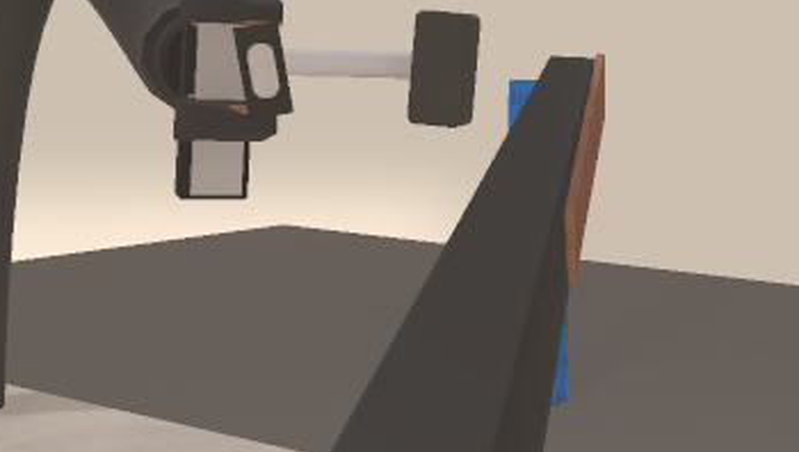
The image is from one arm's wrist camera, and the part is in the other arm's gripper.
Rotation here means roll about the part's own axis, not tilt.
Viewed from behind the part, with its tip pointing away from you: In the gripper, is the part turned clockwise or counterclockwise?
Clockwise
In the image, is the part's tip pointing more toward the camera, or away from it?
Toward
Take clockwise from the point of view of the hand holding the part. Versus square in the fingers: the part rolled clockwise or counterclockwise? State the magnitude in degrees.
Clockwise, 12 degrees
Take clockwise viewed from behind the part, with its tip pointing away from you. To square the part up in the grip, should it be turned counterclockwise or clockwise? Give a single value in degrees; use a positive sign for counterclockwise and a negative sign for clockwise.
12
